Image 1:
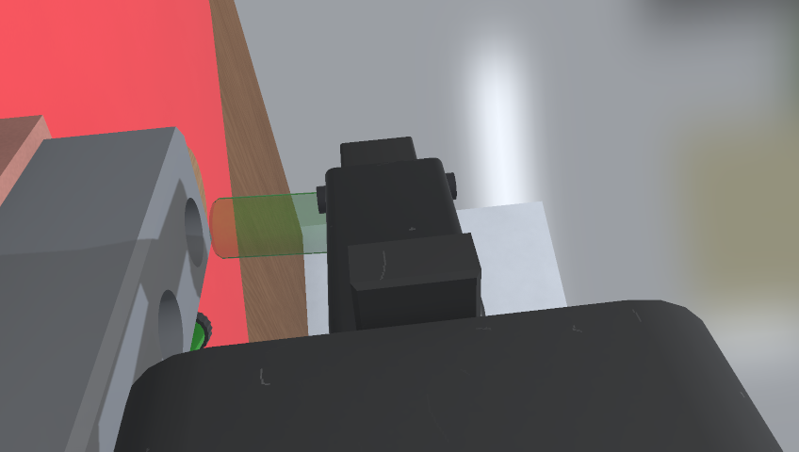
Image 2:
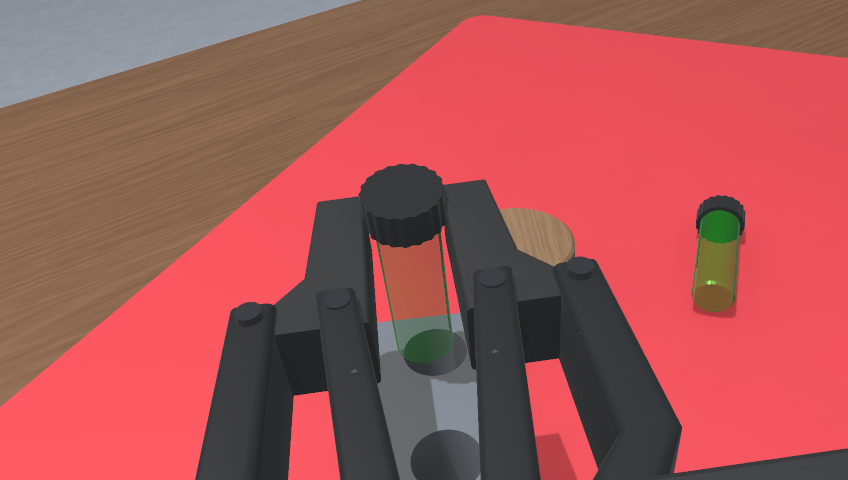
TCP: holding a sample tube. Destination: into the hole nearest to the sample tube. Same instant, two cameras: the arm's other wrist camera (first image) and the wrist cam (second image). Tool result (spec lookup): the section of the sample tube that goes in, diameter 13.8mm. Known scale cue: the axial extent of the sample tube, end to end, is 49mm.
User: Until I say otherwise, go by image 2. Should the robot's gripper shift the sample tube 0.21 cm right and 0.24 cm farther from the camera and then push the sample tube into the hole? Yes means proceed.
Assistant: No. Swing the sample tube's tail end 6° farther from the camera, pivoting on its leading end. Then make that move, and push it straight in.
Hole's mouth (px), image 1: [194, 232]
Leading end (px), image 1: [217, 228]
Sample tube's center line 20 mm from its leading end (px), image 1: [306, 223]
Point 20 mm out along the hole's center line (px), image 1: [282, 223]
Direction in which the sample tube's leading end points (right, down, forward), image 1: [-1.00, 0.06, 0.04]
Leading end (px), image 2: [425, 342]
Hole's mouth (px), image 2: [435, 351]
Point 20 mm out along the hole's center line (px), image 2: [427, 292]
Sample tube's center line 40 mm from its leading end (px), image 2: [406, 222]
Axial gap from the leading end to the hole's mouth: 0.60 cm
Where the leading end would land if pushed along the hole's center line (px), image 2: [427, 359]
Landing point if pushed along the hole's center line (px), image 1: [190, 231]

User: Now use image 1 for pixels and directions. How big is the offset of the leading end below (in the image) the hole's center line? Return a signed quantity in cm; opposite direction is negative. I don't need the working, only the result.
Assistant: -0.03

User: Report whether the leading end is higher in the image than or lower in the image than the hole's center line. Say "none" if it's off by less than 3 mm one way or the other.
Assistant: none
